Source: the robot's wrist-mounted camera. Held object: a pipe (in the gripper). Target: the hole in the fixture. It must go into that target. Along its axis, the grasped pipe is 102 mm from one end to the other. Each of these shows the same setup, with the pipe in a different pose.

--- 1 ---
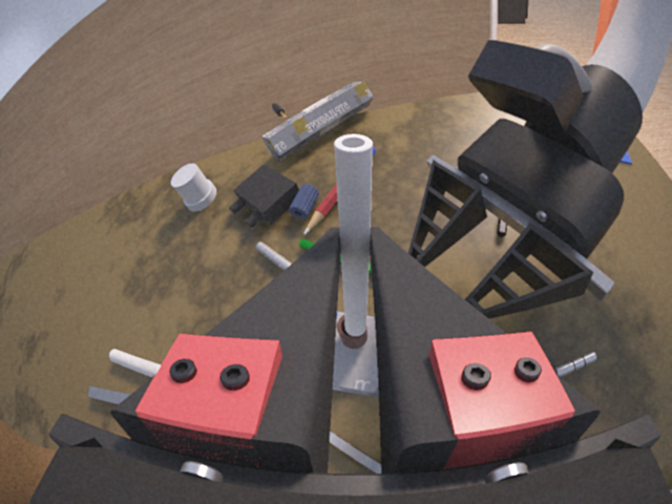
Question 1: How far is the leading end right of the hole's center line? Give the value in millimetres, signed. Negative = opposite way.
1.9
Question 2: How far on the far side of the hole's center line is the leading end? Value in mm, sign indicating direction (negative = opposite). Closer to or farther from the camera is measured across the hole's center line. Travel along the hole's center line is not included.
-1.5
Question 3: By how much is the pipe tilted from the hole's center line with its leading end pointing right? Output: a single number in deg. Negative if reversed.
-7
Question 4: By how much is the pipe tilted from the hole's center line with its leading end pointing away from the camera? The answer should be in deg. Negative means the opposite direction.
-10
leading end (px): [355, 327]
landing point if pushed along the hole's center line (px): [355, 327]
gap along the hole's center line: 1.3 mm

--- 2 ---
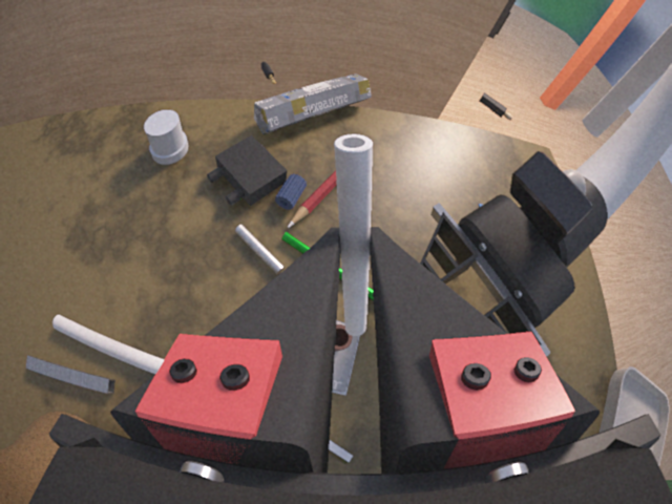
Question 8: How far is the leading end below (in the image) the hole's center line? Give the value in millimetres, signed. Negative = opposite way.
-2.1
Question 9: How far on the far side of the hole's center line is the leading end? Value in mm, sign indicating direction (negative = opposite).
1.0
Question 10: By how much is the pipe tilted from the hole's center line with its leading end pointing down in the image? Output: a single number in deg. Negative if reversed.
27
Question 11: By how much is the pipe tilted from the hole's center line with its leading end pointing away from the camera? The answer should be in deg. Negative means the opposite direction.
10
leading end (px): [355, 327]
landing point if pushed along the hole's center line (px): [340, 333]
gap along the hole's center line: 26.1 mm

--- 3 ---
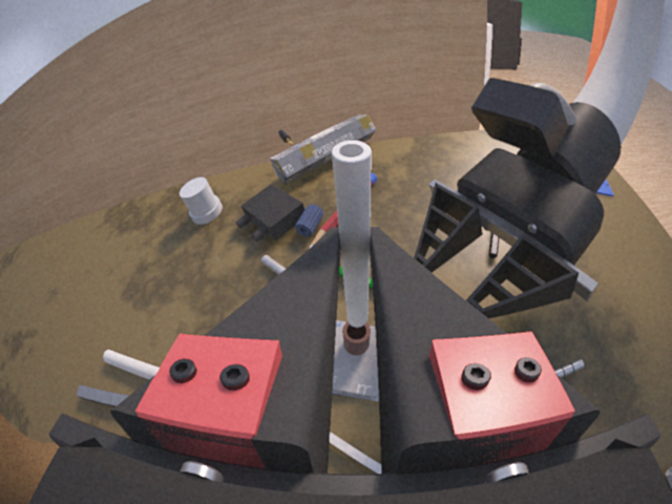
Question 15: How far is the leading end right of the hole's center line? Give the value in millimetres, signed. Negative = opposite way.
0.4
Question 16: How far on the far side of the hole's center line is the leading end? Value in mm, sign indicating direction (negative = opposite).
2.6
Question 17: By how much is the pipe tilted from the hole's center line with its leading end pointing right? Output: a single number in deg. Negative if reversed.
1
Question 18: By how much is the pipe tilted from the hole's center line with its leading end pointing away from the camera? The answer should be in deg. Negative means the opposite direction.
1
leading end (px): [357, 317]
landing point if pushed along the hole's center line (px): [357, 326]
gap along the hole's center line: 10.8 mm

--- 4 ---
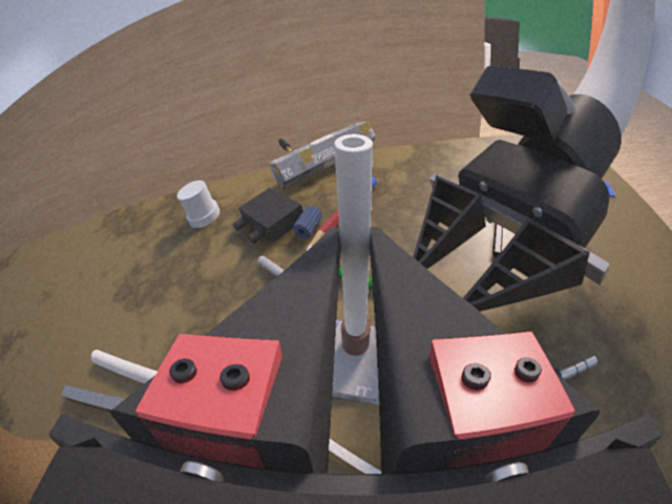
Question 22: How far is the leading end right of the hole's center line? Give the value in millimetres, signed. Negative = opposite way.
0.0
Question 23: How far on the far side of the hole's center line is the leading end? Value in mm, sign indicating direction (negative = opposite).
0.0
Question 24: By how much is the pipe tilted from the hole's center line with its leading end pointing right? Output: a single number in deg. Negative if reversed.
0
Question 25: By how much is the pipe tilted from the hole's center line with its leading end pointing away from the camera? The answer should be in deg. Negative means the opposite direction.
0
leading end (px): [355, 327]
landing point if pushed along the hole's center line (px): [355, 327]
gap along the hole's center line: 0.2 mm

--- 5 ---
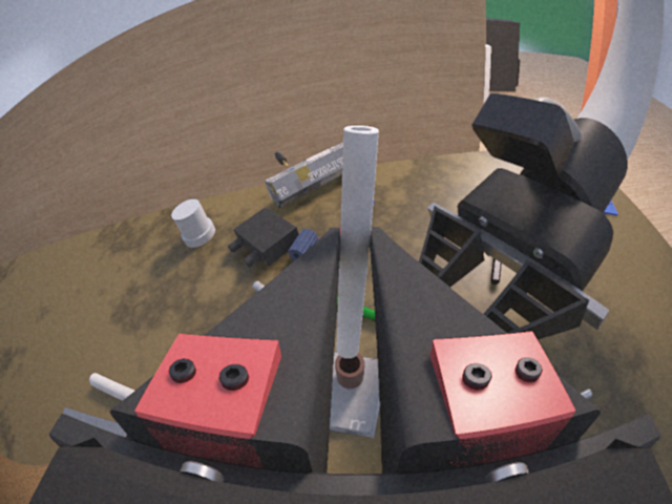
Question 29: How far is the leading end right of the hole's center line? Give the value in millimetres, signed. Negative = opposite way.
-0.8
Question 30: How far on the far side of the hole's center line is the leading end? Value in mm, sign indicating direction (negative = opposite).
2.3
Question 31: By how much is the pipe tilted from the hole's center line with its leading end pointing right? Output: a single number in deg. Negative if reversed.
-4
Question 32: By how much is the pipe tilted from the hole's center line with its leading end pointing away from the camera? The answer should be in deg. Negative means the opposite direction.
-13
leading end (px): [347, 349]
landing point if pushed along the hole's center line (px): [348, 359]
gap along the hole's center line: 12.5 mm

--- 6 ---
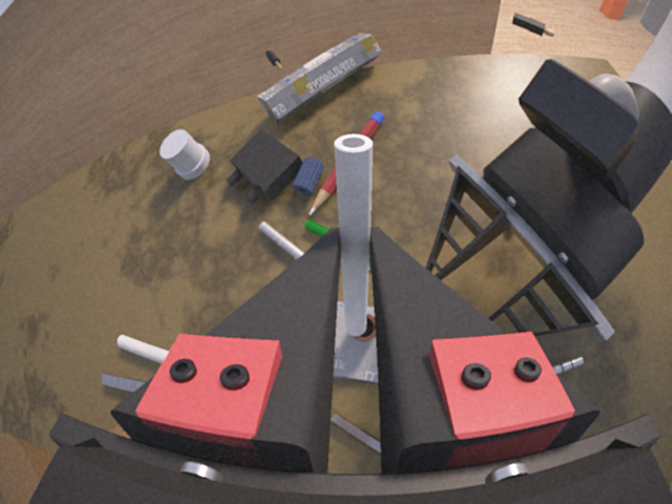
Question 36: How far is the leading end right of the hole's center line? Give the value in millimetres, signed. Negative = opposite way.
-4.4
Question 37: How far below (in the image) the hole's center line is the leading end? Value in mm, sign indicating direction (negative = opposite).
0.3
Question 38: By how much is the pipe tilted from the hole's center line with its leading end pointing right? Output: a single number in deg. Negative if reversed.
-1
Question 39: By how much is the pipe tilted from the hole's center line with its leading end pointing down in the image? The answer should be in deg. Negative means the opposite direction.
26
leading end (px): [355, 327]
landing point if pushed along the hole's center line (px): [356, 327]
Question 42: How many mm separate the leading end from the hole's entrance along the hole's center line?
Hard to tell from nearly end-on: probably 0 to 16 mm. A look from the side would help.

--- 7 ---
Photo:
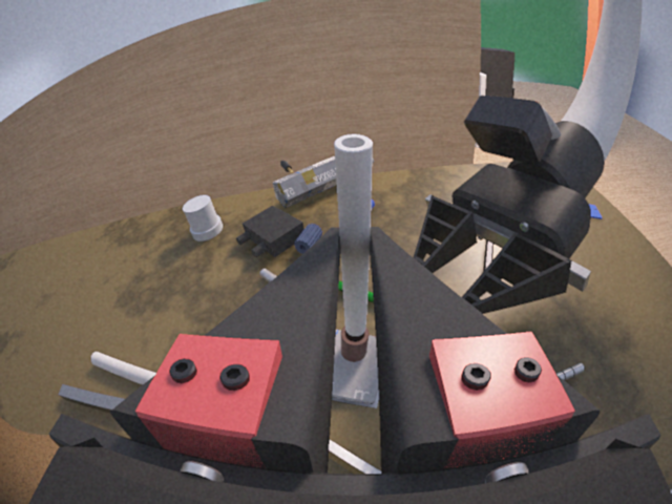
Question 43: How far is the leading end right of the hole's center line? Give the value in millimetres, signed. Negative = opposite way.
0.2
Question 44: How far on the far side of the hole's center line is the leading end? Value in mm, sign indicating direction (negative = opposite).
-3.0
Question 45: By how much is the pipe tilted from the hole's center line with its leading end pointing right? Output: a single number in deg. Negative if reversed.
2
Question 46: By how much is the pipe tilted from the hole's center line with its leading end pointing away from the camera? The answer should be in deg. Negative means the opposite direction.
5
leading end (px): [355, 327]
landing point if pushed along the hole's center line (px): [354, 338]
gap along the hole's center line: 10.8 mm

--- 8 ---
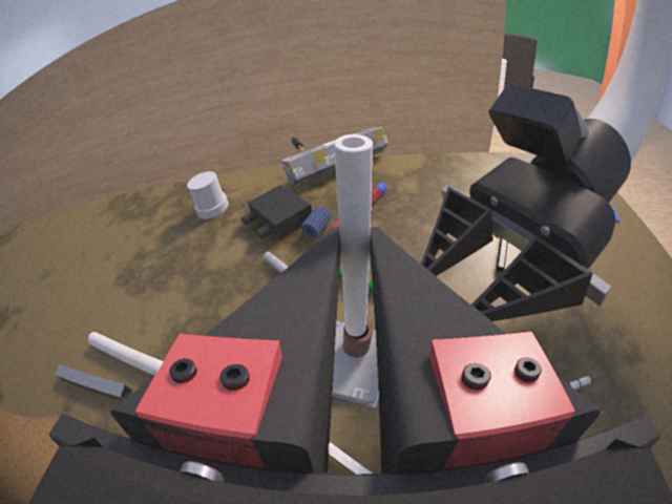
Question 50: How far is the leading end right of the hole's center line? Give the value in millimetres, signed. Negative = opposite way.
-1.5
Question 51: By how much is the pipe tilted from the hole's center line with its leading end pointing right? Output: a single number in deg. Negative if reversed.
3
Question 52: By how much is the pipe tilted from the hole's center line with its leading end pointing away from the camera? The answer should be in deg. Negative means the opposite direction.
1
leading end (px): [355, 327]
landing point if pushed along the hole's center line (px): [355, 329]
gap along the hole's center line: 2.5 mm
